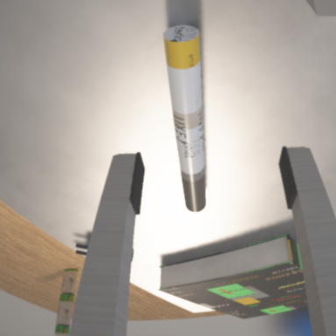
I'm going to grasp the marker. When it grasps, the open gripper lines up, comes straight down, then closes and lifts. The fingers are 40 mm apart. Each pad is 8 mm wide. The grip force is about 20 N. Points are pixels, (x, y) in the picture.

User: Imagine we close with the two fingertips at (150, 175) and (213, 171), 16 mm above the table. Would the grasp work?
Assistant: No
